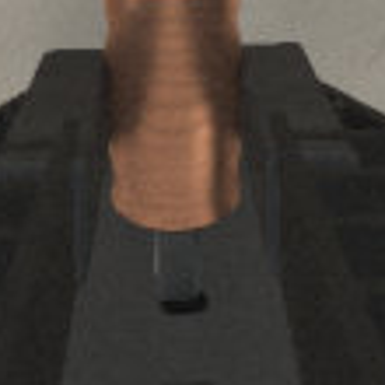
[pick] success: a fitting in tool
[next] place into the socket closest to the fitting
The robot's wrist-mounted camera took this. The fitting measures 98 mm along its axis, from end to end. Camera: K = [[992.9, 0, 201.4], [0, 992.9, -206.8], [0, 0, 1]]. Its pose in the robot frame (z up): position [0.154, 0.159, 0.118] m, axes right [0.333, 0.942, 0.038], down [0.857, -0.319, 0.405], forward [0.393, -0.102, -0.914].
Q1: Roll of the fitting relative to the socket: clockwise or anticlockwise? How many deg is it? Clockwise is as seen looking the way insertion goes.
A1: anticlockwise, 0.2°
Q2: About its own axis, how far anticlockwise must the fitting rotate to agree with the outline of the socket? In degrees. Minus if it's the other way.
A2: -0.2
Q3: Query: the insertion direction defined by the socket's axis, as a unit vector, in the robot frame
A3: [0.95, -0.32, 0.00]
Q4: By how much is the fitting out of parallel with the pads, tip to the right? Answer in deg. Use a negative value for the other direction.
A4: 0.0
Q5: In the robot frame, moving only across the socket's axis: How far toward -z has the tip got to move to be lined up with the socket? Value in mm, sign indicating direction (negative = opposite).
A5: -1
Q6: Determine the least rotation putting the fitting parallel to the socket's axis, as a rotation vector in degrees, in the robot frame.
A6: [2, 5, 0]
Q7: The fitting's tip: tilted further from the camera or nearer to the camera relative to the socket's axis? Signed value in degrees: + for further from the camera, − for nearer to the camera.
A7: -5.5
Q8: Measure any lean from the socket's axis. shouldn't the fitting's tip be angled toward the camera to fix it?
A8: no
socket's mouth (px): x=184, y=302
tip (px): x=178, y=293
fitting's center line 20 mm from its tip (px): x=175, y=166
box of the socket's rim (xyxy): [160, 290, 208, 314]
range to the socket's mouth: 14.4 cm
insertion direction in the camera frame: [0.01, 0.91, 0.41]
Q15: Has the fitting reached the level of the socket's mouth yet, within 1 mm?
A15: yes
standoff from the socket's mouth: 0 mm
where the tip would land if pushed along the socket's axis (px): x=178, y=295
